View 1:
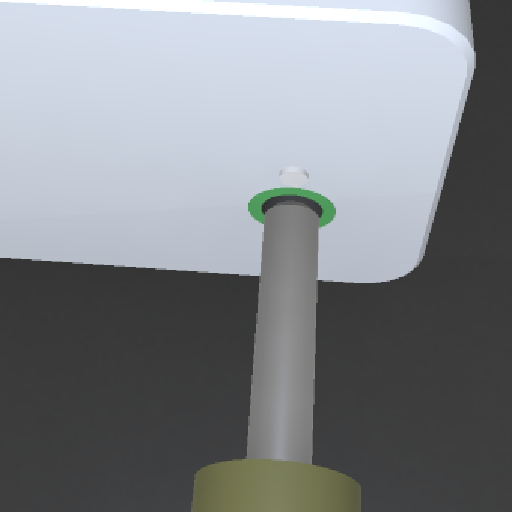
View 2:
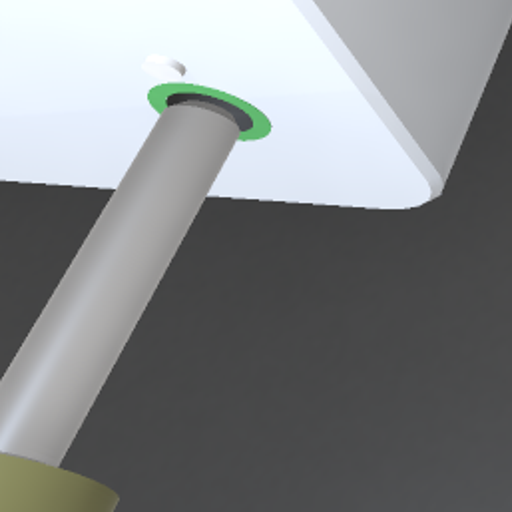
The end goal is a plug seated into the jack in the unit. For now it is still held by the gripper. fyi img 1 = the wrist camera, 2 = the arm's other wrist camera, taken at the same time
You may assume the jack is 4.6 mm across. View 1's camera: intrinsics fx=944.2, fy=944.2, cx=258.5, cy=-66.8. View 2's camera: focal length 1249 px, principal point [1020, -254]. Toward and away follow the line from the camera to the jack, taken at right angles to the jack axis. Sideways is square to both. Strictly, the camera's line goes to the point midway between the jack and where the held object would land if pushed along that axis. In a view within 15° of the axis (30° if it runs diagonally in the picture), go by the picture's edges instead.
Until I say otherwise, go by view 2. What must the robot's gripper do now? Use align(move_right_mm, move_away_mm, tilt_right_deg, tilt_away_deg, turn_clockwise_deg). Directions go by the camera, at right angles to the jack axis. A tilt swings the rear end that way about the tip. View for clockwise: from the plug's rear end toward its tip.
align(0.1, 0.2, 0, 0, 0)
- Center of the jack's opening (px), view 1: [291, 209]
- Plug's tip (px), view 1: [292, 210]
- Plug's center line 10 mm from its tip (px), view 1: [284, 349]
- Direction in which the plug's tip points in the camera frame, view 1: [0.07, -0.71, 0.70]
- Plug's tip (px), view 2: [207, 113]
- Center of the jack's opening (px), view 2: [210, 112]
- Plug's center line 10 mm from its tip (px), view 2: [102, 297]
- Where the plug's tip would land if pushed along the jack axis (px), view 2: [209, 110]
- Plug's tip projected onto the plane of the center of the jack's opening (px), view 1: [292, 208]
